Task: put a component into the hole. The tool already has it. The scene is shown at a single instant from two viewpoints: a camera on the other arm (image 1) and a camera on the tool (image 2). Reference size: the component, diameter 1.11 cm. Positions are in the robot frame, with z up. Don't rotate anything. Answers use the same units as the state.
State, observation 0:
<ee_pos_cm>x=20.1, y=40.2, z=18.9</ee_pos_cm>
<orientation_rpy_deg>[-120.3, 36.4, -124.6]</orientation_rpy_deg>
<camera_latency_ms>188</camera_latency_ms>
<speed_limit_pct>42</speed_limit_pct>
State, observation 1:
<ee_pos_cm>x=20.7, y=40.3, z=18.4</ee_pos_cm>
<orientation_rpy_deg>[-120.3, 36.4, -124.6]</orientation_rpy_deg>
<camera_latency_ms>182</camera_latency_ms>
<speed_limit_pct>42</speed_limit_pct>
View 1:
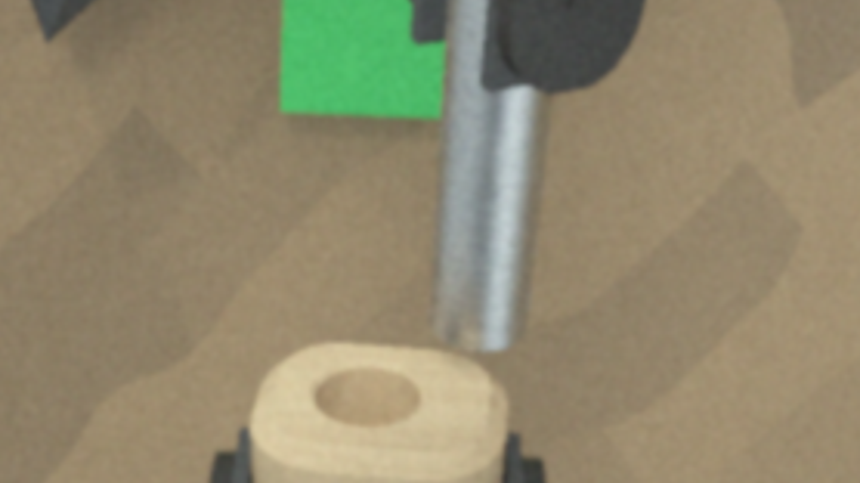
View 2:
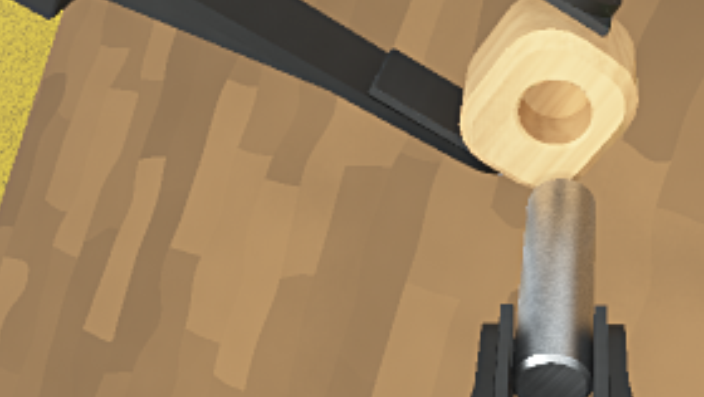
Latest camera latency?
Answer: 182 ms

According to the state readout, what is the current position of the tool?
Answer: x=20.7, y=40.3, z=18.4

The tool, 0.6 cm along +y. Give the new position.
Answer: x=20.7, y=40.9, z=18.4
